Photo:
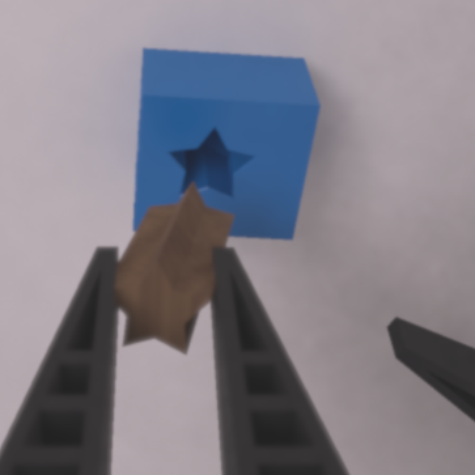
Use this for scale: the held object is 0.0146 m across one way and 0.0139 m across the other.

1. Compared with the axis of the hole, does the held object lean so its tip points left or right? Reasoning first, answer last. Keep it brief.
Tip at (191, 223)
30 mm back along its center line: (156, 309)
If it were straight, that would be at (198, 353)
The difference has a component of 37.8 px left
At about 7.24 px/mm, that's 37.8 / 7.24 = 5.2 mm
Its back end leans asin(5.2 / 30) = 10° that way, so its tip points right
=> Right
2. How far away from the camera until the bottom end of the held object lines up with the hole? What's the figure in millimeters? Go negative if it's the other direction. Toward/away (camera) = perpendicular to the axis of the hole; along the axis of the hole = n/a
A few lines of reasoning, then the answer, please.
Tip at (191, 223), hole at (210, 167)
Gap along the axis ≈ 15.2 mm
Pushed straight in, it lands at (188, 173)
Its miss has a component of 4.9 px away from the camera
Scale that way ≈ 4.5 px/mm
Offset = 4.9 / 4.5 = 1.1 mm
=> -1.1
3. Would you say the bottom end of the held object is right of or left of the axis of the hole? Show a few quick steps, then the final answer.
Tip at (191, 223), hole at (210, 167)
Gap along the axis ≈ 15.2 mm
Pushed straight in, it lands at (188, 173)
Its miss has a component of 22.4 px left
Scale that way ≈ 5.41 px/mm
Offset = 22.4 / 5.41 = 4.1 mm
=> Left
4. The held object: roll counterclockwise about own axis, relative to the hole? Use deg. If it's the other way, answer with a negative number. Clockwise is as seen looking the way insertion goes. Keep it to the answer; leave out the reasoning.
4
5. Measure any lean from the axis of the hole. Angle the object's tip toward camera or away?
toward
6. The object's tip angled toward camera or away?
away
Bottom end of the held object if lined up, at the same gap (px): (215, 216)
